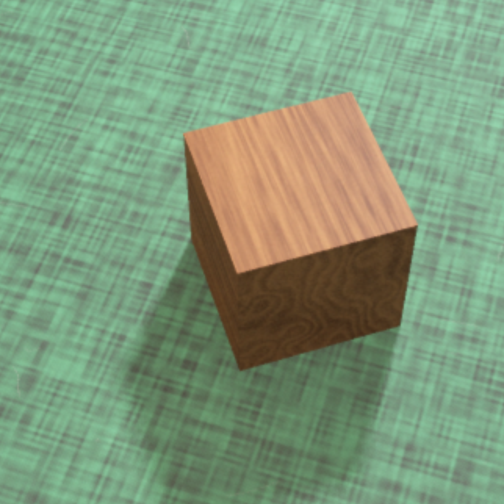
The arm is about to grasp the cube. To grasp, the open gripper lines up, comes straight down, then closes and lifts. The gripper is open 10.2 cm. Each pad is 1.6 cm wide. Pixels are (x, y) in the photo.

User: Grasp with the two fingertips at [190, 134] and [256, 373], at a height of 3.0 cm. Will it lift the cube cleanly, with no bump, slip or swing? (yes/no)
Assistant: yes
